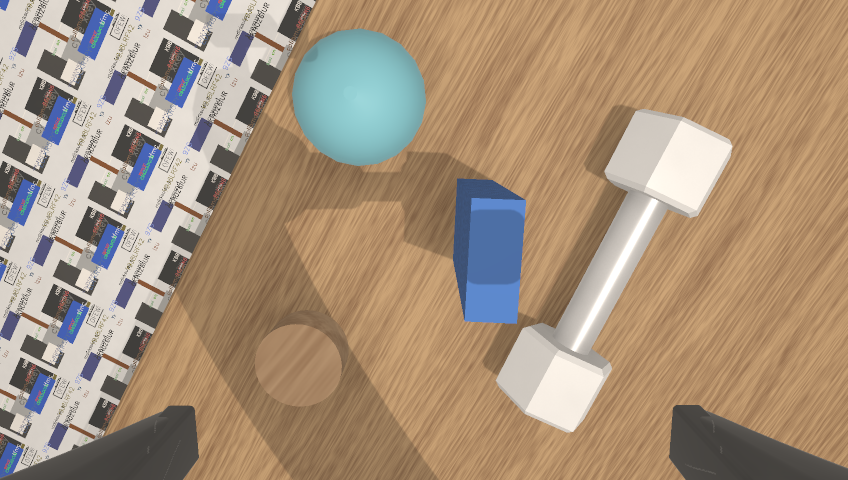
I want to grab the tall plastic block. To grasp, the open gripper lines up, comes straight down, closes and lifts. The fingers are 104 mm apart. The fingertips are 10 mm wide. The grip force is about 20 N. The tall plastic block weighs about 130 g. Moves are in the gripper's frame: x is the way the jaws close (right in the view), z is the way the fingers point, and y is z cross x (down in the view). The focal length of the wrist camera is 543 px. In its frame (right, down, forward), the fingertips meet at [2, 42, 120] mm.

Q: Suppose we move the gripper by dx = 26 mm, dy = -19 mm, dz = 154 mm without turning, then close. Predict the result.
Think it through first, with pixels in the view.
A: Open fingertips: [377, 234] and [589, 232]
Their height above the table: 84 mm
Way in: clear.
The fingers overlap it by 41 mm from their tips.
Width at the pads: 22 mm
Once gripped, the pads press on it head-on.
Weight: about 130 g
Center of mass: [481, 236], 5 mm horizontally from the middle of where it's gripped
The pads can hold that.
Answer: It's held firmly, and lifts cleanly.
